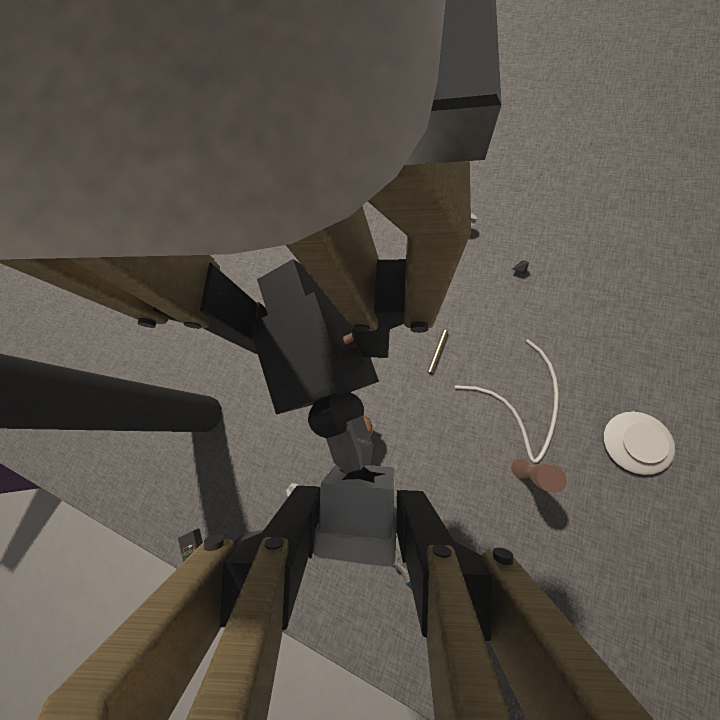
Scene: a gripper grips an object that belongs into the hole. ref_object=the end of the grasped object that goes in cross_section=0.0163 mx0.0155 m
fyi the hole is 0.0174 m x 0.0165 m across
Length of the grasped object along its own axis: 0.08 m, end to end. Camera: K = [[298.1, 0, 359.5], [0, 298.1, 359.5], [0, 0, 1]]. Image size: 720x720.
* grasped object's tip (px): (357, 468)
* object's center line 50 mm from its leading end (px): (316, 346)
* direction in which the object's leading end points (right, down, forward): [0.33, 0.94, -0.13]
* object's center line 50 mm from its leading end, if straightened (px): (362, 338)
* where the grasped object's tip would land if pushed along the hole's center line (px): (357, 473)
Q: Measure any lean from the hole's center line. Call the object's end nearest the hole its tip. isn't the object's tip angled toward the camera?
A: yes
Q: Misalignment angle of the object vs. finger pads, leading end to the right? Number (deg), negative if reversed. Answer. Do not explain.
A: +22
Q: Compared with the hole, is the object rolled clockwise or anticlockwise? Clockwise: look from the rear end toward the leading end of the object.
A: clockwise
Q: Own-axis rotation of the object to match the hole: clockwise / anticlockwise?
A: anticlockwise
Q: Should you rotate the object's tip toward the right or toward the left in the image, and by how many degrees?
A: Toward the left, 22°
